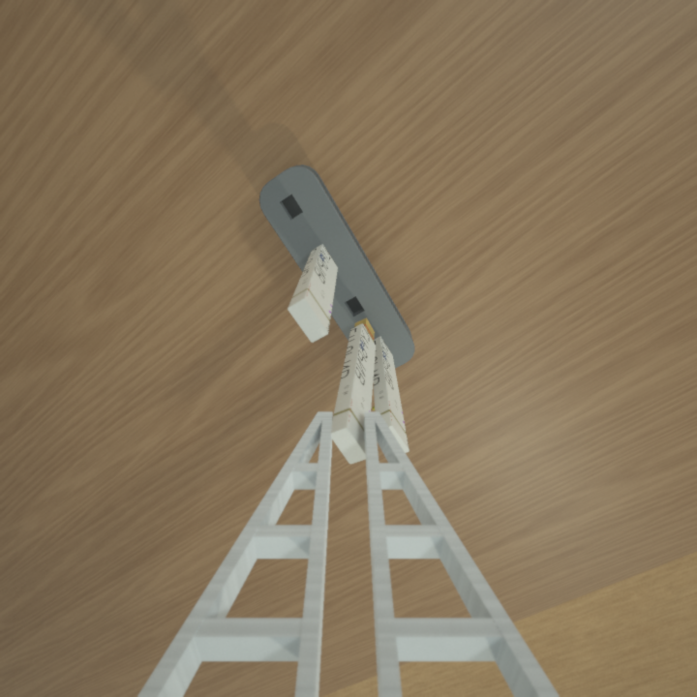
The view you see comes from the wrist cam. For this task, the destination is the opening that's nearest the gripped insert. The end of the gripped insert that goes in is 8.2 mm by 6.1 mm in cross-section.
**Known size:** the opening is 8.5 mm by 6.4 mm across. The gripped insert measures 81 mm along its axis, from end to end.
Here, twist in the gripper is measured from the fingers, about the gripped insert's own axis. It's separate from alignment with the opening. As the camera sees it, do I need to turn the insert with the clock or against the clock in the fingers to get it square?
with

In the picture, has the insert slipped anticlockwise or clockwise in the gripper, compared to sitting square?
anticlockwise

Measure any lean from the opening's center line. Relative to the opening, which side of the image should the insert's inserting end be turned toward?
Left

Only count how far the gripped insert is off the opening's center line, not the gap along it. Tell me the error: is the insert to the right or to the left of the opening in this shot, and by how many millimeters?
To the right, 4.7 millimeters

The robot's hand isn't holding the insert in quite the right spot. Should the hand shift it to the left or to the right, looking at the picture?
It should shift it to the left.

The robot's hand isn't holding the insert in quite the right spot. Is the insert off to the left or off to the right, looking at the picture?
It's off to the right.

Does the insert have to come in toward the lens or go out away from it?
in

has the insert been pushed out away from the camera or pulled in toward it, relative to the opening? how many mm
pushed out away from the camera, 8.4 mm

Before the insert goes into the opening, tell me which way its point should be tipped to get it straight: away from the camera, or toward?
Away
